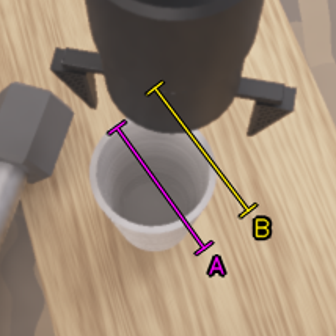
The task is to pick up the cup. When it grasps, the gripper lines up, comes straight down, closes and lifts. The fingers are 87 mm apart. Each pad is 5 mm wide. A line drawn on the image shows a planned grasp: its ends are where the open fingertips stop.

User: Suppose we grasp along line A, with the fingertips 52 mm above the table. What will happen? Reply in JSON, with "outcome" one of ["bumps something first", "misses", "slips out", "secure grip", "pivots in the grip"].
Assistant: {"outcome": "secure grip"}
